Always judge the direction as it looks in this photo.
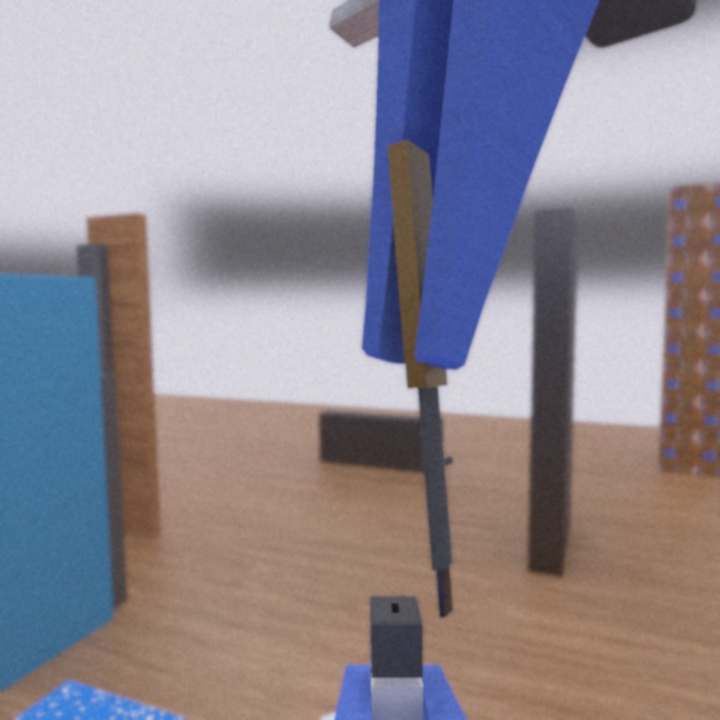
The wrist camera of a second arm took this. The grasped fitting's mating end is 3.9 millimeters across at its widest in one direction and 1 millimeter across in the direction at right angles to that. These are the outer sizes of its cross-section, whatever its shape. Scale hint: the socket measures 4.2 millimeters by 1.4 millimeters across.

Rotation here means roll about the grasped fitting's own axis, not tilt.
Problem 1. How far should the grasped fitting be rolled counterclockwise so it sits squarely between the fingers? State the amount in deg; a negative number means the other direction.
-15
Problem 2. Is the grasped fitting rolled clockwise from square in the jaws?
No
